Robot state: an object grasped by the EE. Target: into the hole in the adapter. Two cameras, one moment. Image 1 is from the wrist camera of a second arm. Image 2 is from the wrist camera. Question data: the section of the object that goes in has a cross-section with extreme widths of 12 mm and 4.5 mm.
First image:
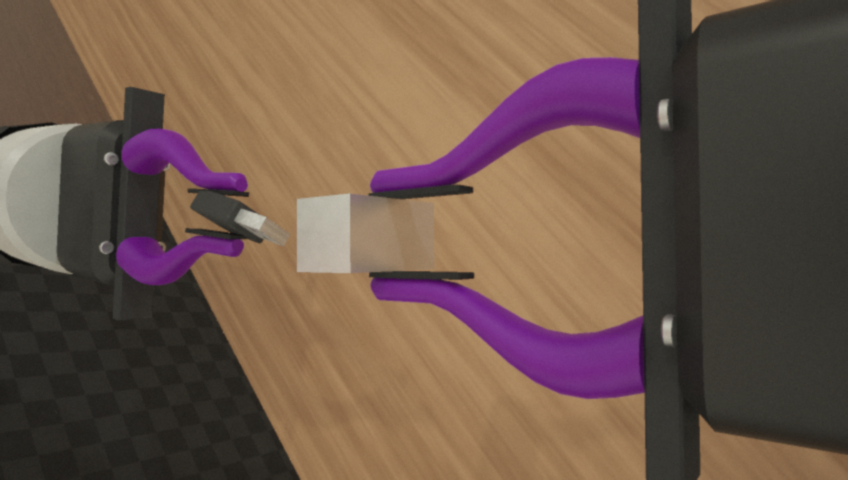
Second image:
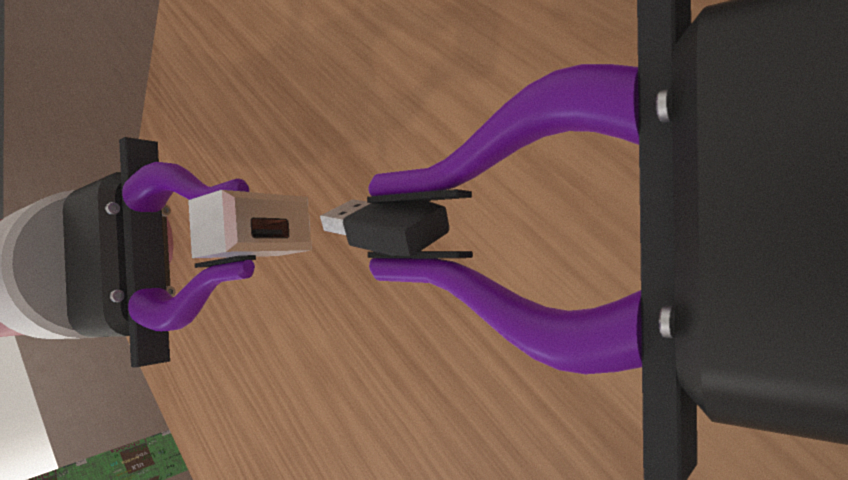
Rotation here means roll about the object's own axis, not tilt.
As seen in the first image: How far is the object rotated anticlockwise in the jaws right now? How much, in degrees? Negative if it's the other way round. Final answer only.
-25
